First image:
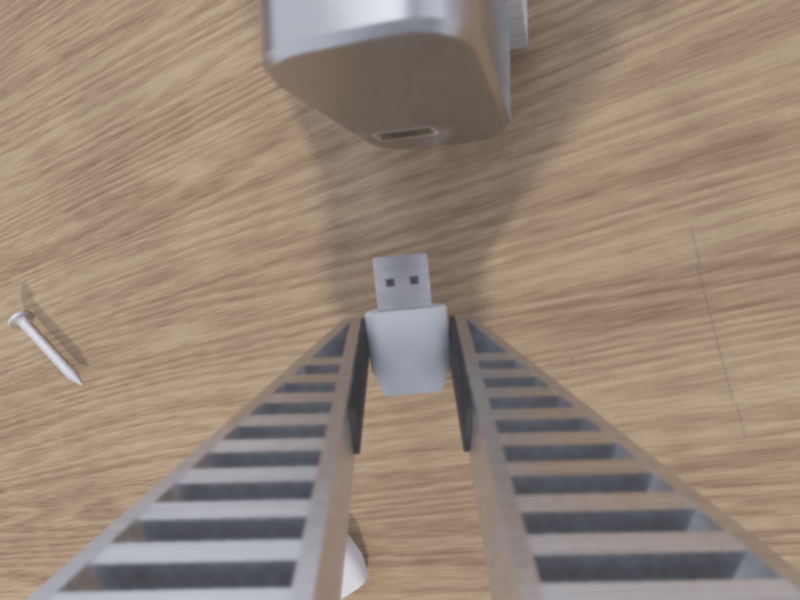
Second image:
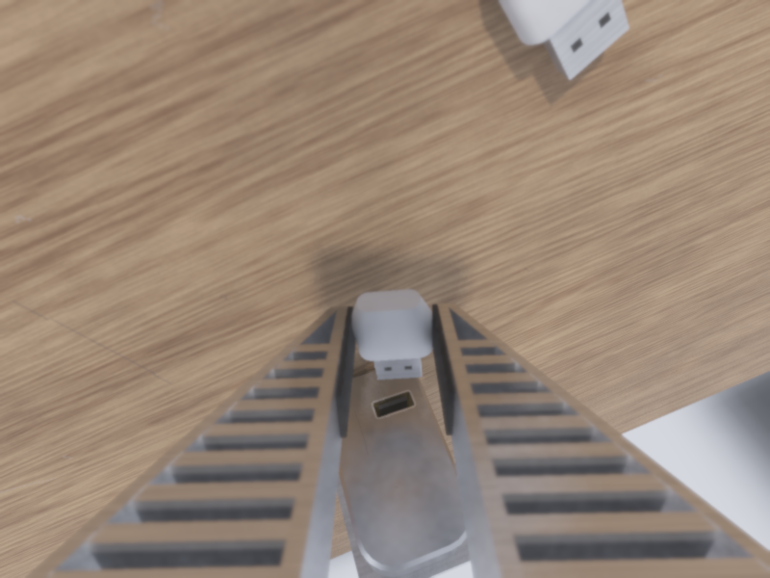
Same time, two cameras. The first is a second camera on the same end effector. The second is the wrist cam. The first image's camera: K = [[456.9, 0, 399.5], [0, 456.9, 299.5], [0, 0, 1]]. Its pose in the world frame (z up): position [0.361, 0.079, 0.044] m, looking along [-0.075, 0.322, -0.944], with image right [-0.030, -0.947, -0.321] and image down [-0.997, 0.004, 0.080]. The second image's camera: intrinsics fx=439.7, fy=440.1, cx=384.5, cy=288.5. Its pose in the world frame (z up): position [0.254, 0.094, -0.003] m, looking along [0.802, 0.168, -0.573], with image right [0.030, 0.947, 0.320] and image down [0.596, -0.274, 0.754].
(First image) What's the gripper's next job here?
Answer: Tilt the grasped connector's back end 4° to the left and 3° nearer to the camera, pivoting on its tip. Turn it 18° anticlockwise, as seen from its back end. Shift the grasped connector 2.0 mm to the right and 1.5 mm further from the camera. Then push it straight in.
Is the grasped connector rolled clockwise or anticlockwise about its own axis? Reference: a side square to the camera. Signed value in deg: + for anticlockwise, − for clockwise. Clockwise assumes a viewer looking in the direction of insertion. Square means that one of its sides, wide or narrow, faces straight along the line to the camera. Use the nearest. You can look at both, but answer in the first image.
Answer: 1
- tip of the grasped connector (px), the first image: (399, 255)
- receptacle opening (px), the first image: (405, 133)
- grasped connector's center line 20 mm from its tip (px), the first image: (408, 342)
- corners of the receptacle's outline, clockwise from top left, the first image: (374, 134), (429, 127), (435, 133), (382, 140)
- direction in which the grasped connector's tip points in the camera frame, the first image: [-0.10, -0.99, -0.13]
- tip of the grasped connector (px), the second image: (399, 371)
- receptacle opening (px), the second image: (393, 404)
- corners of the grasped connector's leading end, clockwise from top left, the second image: (377, 365), (421, 362), (422, 377), (377, 380)
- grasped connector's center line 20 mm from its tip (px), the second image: (393, 330)
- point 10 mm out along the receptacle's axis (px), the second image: (393, 391)
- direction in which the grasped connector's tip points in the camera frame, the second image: [0.10, 0.64, 0.76]
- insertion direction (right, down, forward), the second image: [0.03, 0.60, 0.80]
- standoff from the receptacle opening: 26.8 mm
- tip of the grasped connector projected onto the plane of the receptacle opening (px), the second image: (399, 408)
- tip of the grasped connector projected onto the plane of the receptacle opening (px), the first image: (396, 132)
